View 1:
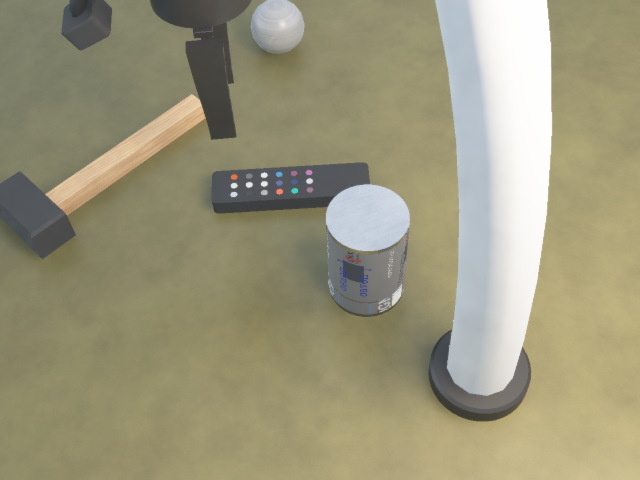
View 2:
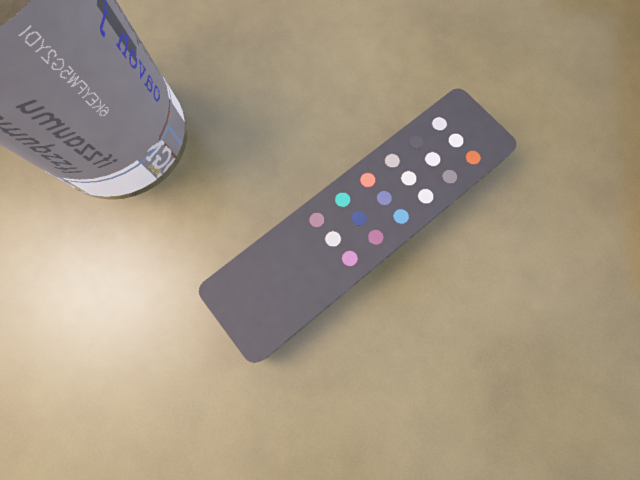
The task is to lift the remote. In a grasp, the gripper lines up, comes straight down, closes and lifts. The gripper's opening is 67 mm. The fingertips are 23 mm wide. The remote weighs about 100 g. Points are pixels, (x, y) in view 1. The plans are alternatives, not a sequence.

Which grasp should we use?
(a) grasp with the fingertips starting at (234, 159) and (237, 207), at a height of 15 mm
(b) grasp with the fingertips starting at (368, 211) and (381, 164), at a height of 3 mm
(a)

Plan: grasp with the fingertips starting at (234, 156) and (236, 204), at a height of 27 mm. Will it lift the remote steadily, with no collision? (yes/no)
no

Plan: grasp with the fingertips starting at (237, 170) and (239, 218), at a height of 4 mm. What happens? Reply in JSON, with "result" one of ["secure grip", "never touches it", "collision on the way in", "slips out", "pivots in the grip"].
{"result": "secure grip"}

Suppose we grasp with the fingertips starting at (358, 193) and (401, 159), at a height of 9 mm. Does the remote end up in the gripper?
No.

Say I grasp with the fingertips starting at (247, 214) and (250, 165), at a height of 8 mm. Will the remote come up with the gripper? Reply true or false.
true

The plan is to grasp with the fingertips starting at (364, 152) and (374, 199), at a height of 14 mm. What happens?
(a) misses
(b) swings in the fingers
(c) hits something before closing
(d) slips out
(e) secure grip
e
